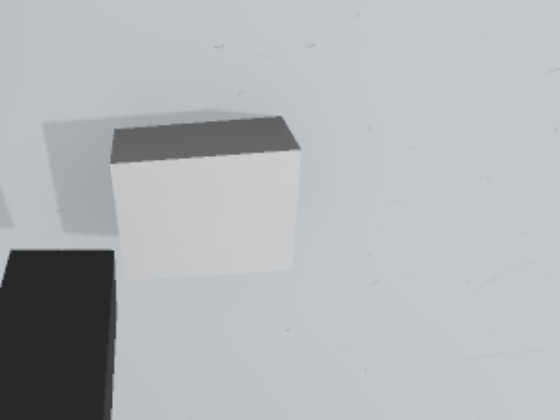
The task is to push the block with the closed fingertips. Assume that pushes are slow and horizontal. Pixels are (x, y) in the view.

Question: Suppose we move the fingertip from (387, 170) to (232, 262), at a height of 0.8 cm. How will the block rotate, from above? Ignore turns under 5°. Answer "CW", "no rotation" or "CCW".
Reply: CW
